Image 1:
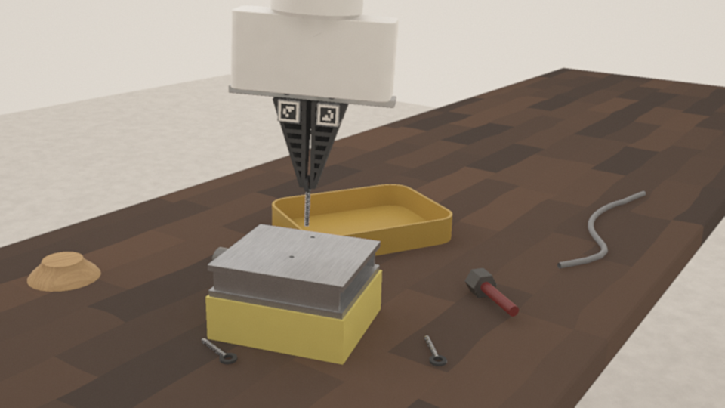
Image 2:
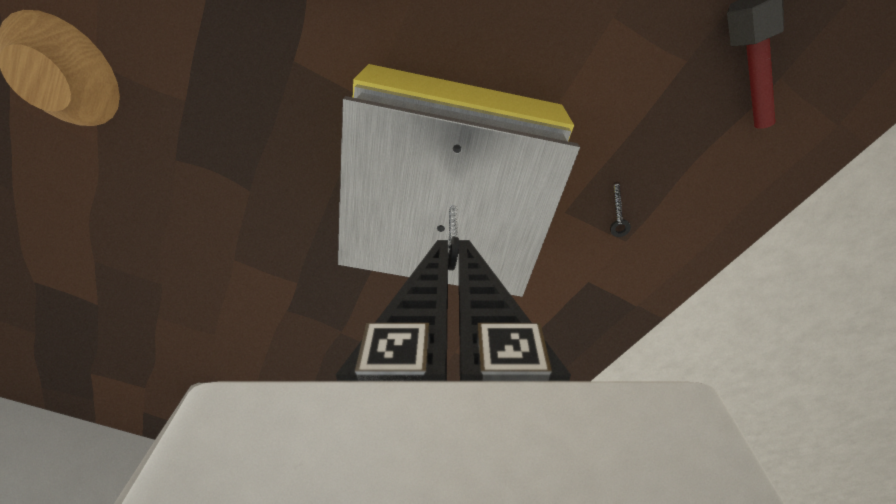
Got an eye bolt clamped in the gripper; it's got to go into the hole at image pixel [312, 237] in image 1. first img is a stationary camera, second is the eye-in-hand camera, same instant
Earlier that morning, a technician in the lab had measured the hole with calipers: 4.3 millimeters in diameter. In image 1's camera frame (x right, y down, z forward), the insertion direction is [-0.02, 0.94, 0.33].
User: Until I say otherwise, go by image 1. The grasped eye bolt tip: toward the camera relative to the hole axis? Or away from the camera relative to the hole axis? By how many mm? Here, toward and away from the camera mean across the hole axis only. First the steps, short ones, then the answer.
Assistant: Image 1: leading end at [306, 225], hole at [312, 237]
Image 2: leading end at [453, 208], hole at [457, 149]
Let g be the gap along the axis, d the offset away from image 1's camera, and s the offset to the right in image 1
s ≈ -5.1 mm
In image 1 it looks 9.4 mm out along the axis: 0.93 g + 0.37 d = 9.4
In image 2 it looks 27.0 mm out along the axis: 0.37 g - 0.9 d - 0.25 s = 27.0
Solving: g = 18.5 mm, d = -21.0 mm
Answer: toward, 21.0 mm
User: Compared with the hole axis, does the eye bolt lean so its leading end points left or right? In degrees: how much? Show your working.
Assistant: Leading end at [306, 225]
30 mm back along its center line: [308, 190]
If it were straight, that would be at [306, 190]
The difference has a component of 1.5 px right
At about 1.25 px/mm, that's 1.5 / 1.25 = 1.2 mm
Its back end leans asin(1.2 / 30) = 2° that way, so its leading end points left
Answer: left, 2°
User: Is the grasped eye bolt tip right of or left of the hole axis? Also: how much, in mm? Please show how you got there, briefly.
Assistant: Leading end at [306, 225], hole at [312, 237]
Gap along the axis ≈ 18.4 mm
Pushed straight in, it lands at [306, 246]
Its miss has a component of 6.1 px left
Scale that way ≈ 1.2 px/mm
Offset = 6.1 / 1.2 = 5.1 mm
Answer: left, 5.1 mm
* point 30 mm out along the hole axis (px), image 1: [312, 203]
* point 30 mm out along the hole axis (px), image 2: [454, 176]
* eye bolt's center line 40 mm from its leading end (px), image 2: [453, 259]
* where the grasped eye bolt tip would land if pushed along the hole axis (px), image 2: [454, 190]
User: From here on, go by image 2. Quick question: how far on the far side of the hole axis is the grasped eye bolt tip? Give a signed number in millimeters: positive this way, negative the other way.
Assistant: 21.7
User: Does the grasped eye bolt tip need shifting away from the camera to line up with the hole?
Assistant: no
